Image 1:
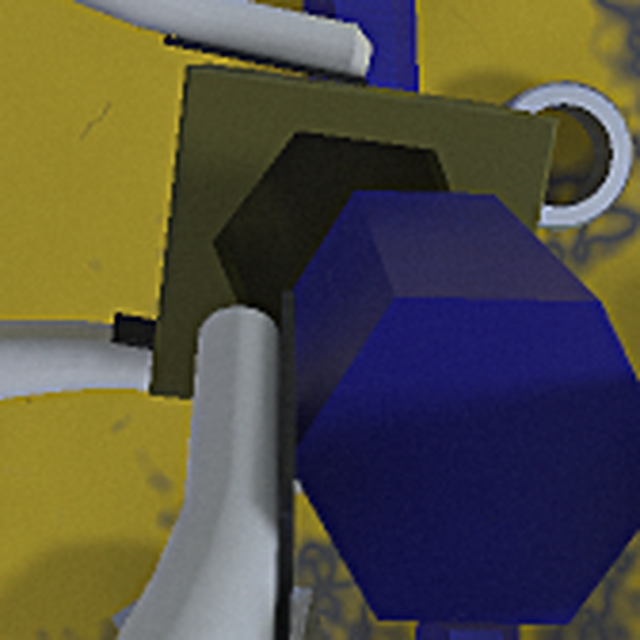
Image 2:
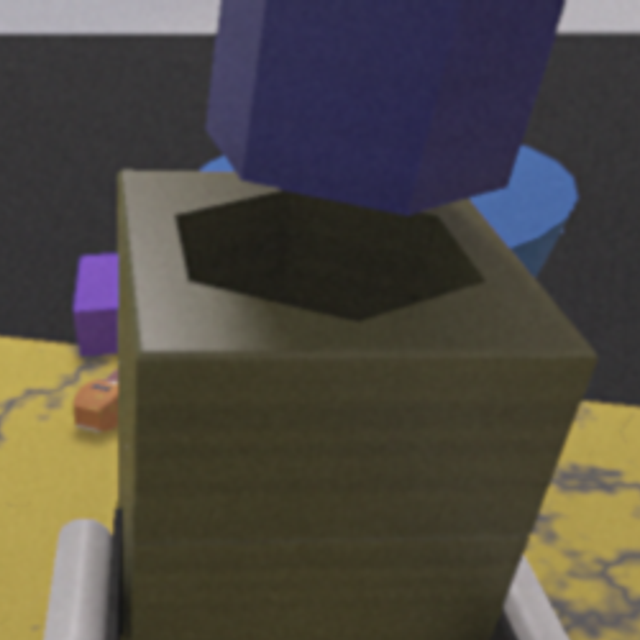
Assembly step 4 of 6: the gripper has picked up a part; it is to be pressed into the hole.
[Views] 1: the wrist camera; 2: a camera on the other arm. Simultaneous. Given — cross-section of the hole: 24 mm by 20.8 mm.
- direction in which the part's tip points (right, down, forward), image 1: [0.00, -0.33, 0.95]
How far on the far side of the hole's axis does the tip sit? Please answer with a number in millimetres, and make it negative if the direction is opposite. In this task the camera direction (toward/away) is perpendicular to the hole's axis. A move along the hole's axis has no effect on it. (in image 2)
6.7
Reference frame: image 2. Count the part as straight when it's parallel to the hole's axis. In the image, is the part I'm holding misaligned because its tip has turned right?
No
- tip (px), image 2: (351, 157)
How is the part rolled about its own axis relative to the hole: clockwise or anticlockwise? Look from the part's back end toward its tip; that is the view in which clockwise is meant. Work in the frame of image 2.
anticlockwise
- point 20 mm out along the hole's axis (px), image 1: (361, 298)
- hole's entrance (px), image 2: (322, 246)
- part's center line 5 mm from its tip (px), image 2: (367, 83)
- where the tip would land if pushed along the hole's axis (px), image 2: (342, 214)
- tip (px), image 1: (417, 310)
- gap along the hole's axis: 4.2 mm
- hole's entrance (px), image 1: (348, 260)
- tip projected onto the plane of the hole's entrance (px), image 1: (412, 302)
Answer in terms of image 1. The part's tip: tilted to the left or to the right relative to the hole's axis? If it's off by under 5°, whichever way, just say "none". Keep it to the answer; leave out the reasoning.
none
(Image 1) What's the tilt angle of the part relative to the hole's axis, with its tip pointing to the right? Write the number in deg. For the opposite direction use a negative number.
-0.3
